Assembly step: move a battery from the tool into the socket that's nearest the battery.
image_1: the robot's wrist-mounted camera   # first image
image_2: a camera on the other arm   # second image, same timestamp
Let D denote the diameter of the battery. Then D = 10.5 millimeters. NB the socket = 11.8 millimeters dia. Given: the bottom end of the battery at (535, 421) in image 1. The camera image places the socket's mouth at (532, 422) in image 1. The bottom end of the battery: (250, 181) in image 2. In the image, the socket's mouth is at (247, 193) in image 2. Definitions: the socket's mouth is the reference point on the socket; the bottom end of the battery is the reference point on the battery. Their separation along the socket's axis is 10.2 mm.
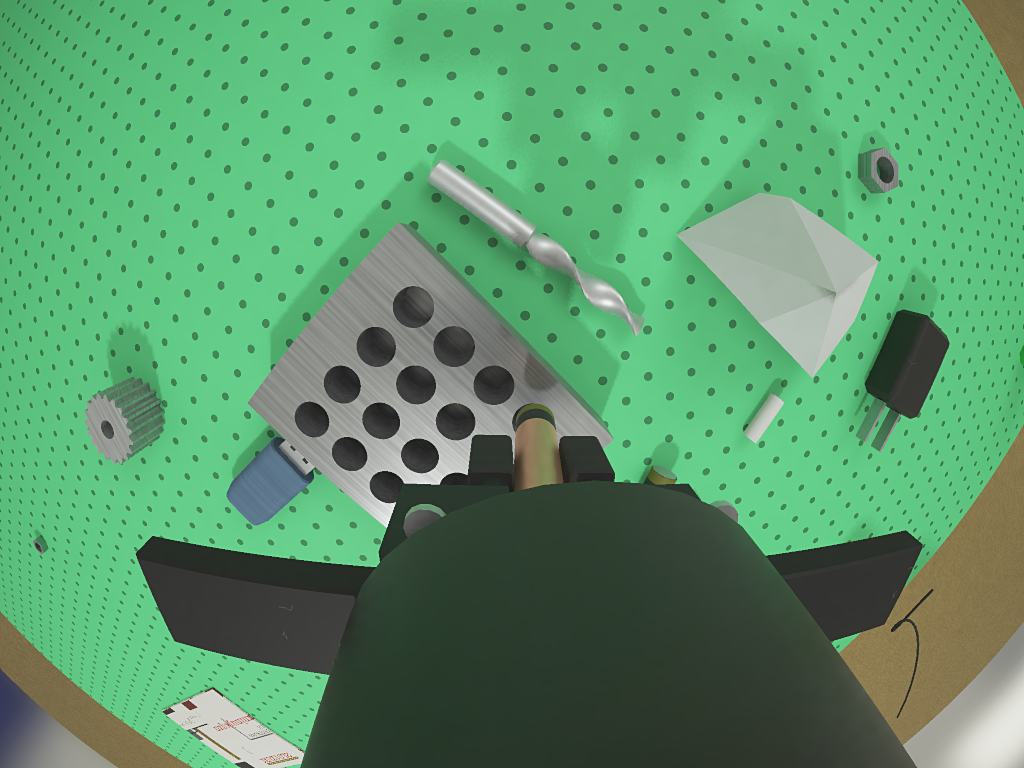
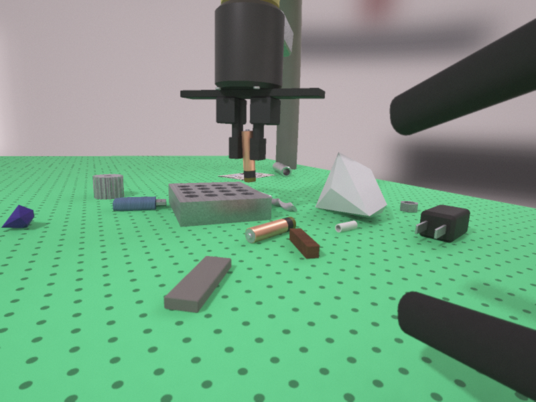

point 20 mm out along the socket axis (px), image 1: (537, 450)
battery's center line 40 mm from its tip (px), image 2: (247, 135)
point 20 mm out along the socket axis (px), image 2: (248, 171)
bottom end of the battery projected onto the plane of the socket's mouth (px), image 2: (249, 192)
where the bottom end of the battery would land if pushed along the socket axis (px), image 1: (532, 408)
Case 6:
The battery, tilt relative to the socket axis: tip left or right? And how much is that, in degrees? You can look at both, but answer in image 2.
right, 4 deg
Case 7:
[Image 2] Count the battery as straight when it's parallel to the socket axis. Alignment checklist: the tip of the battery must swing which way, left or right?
left
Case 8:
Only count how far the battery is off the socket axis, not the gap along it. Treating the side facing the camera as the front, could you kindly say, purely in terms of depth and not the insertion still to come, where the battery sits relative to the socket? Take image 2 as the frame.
Behind it
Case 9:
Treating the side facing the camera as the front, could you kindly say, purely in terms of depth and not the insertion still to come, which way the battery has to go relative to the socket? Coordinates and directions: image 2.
Toward the front
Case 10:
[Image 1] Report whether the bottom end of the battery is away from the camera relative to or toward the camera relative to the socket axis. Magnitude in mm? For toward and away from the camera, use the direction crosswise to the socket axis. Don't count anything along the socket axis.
toward, 4.2 mm
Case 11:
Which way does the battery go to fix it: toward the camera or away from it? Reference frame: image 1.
Away from the camera, 4.2 mm.
